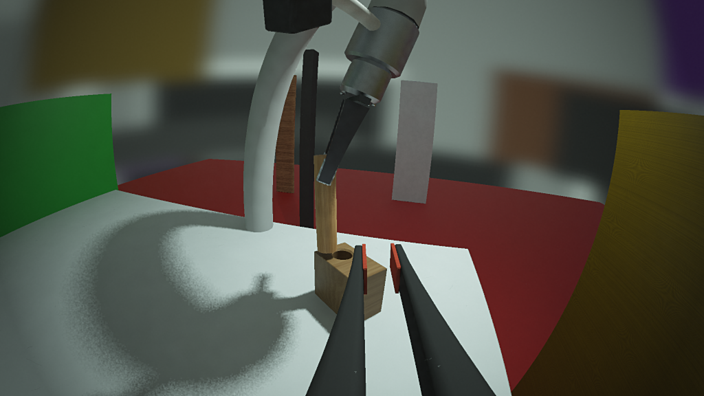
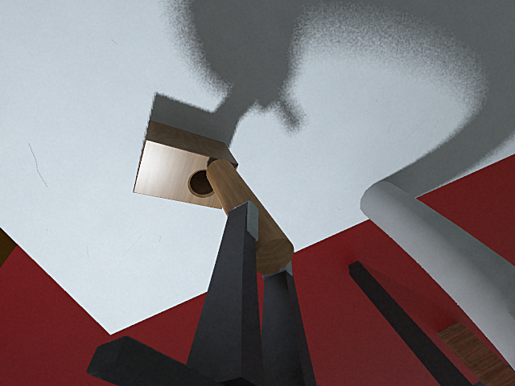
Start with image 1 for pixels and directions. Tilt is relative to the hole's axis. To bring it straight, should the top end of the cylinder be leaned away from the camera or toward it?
Lean it 4 degrees toward the camera.

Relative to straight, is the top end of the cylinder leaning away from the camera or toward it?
It leans 4 degrees away from the camera.

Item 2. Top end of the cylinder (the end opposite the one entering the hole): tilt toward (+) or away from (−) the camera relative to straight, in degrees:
-4°

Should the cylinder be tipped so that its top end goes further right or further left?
right

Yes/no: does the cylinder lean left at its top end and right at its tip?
yes

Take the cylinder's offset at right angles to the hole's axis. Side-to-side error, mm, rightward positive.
-17.6 mm

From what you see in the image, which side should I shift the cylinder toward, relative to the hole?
The right

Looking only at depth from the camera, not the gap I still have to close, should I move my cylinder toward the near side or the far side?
Toward the far side.
